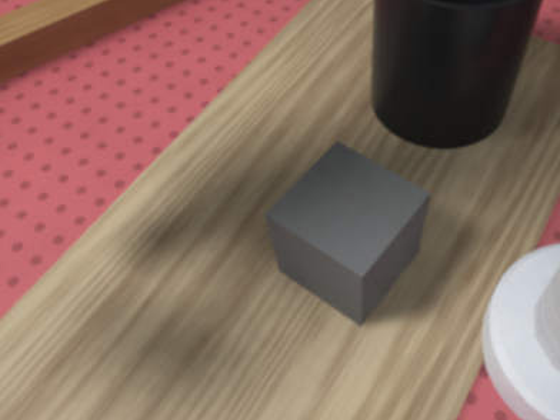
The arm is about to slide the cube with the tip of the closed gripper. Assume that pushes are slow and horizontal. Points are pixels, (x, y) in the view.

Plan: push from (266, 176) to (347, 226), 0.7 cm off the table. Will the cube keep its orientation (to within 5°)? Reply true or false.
false
